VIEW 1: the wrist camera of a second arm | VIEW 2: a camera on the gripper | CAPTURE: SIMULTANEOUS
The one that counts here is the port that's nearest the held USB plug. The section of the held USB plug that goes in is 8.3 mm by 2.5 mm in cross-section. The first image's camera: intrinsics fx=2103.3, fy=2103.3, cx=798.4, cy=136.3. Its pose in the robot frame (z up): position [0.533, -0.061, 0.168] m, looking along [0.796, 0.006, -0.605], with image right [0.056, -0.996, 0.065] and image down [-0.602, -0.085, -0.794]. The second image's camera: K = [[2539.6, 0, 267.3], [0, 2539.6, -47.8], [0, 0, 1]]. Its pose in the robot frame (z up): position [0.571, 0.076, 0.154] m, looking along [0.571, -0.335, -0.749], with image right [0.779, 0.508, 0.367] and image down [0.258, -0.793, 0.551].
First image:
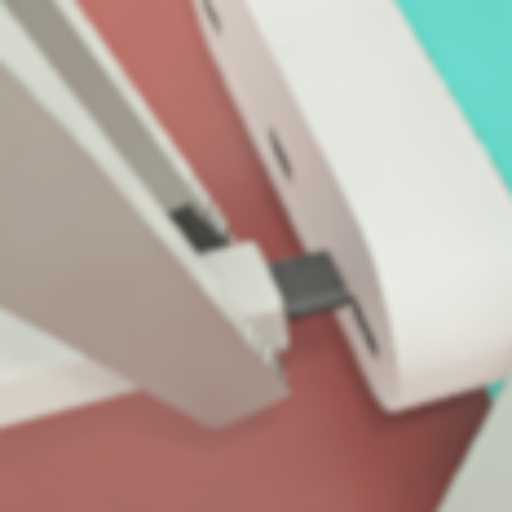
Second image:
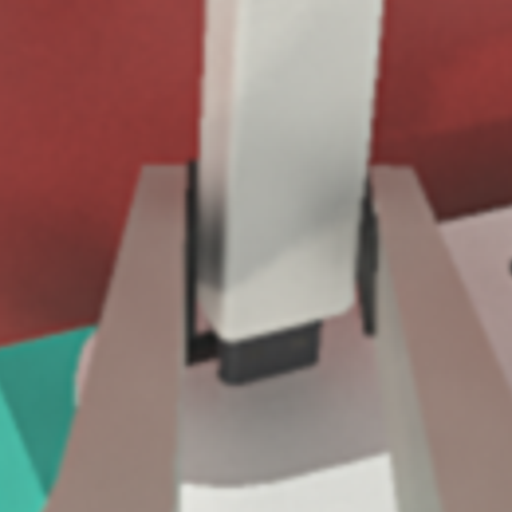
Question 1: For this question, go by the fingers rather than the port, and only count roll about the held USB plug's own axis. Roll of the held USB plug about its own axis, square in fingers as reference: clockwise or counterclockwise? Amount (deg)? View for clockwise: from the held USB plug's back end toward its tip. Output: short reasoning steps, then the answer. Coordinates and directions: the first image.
Across its tip, its midline runs from (338, 267) to (340, 286)
Square in the fingers, that would run from (339, 270) to (338, 282)
So it's rolled about 22° counterclockwise
Answer: Counterclockwise, 22°
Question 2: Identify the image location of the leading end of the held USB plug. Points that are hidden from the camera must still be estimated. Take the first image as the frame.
(339, 276)
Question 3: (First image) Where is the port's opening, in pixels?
(364, 327)
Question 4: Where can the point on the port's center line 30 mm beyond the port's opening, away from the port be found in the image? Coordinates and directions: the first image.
(62, 408)
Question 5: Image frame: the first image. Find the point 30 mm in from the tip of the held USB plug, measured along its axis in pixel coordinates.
(32, 356)
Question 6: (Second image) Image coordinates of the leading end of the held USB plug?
(268, 368)
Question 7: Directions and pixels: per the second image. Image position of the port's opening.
(211, 344)
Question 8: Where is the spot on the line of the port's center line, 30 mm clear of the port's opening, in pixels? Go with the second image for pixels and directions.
(228, 40)
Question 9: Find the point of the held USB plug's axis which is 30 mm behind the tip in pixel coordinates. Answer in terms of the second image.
(290, 59)
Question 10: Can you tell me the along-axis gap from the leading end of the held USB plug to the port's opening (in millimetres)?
1.5 mm
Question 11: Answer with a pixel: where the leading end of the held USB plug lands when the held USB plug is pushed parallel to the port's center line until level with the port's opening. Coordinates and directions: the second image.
(267, 382)
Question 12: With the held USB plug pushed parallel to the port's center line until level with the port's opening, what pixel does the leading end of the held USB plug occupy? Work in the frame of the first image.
(353, 273)
